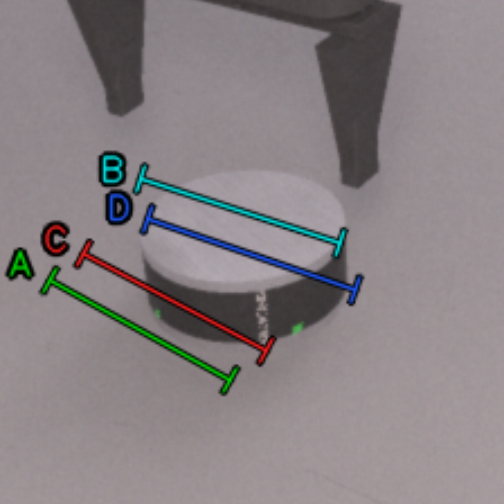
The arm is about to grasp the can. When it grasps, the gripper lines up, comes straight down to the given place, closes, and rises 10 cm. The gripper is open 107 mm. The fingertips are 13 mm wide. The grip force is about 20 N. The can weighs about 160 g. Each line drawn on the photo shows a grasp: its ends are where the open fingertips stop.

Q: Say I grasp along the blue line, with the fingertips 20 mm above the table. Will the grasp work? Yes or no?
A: Yes
